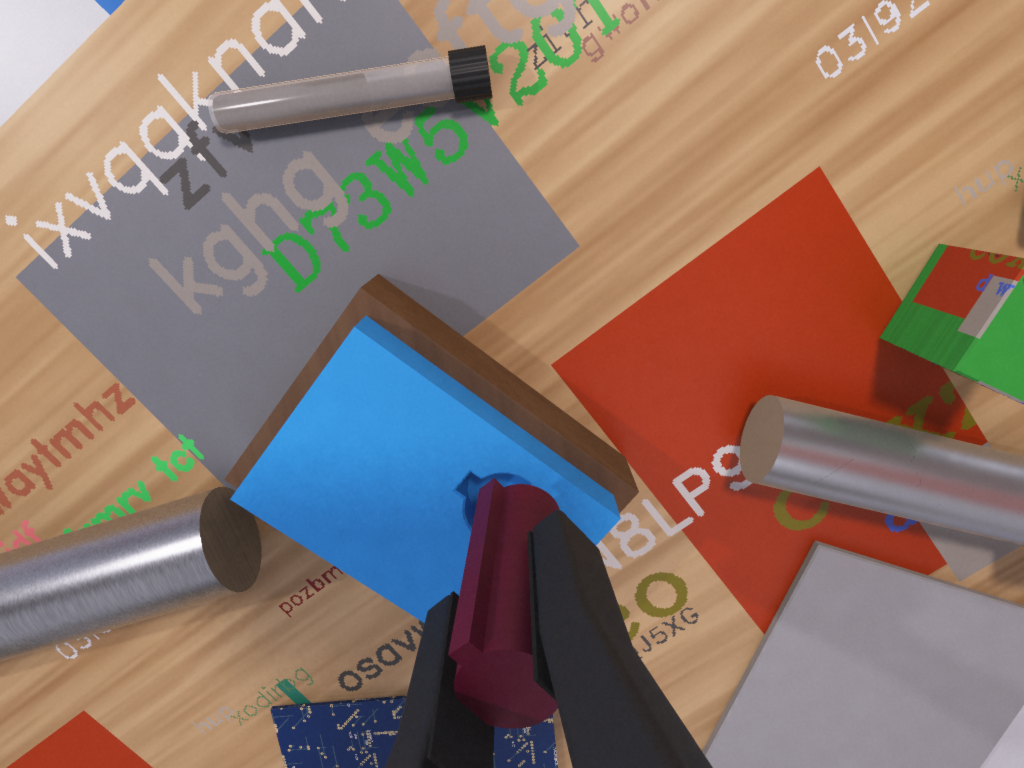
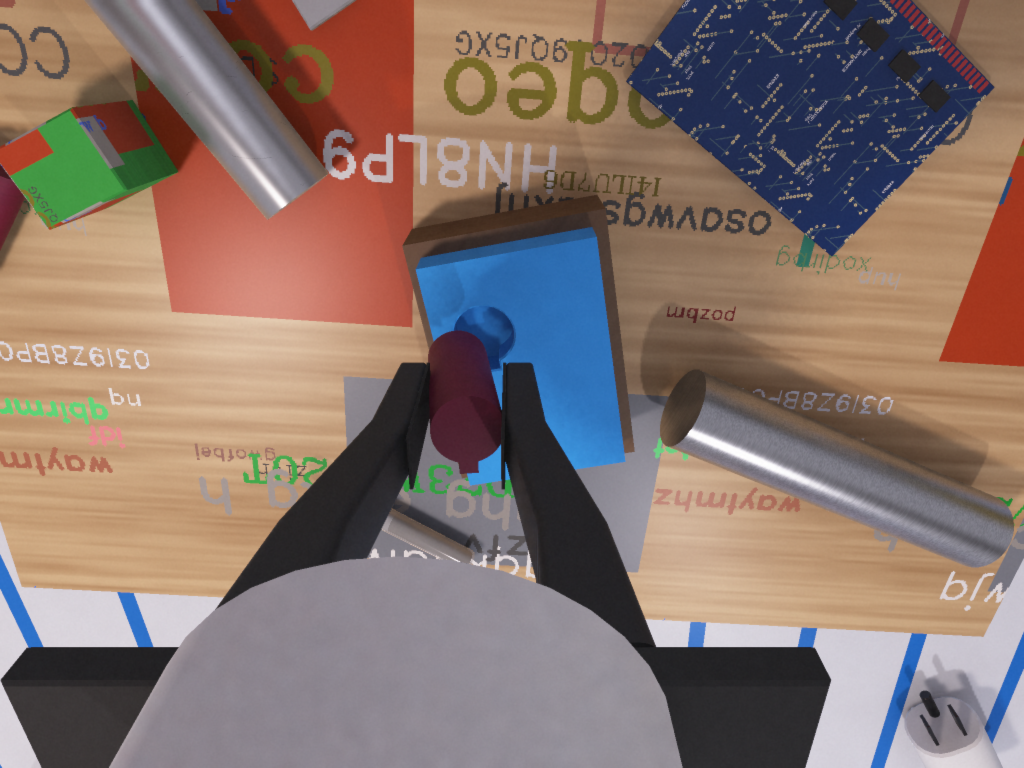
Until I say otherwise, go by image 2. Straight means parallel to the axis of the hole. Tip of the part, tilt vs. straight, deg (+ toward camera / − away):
-3.9°

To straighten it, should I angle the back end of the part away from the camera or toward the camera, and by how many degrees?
Away from the camera, 3.9 degrees

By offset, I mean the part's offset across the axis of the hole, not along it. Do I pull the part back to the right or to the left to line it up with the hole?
right

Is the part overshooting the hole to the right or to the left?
left

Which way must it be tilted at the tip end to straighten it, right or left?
right

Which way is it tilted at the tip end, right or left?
left

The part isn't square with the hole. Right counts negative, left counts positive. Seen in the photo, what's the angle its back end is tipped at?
-6.7°

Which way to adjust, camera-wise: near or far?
Near.

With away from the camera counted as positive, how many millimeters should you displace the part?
-2.5 mm

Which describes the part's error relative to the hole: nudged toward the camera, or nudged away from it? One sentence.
It's nudged away from the camera.

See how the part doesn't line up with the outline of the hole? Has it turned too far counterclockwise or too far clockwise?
clockwise

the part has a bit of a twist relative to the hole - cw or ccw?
cw

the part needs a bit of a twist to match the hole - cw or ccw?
ccw
